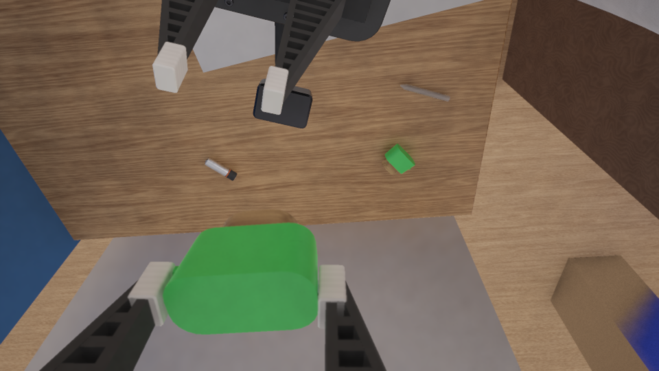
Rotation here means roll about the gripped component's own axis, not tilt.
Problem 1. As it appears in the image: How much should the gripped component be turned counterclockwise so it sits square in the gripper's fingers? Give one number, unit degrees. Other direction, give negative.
-6
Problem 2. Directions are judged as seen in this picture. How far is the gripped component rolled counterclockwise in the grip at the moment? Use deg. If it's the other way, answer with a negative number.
6
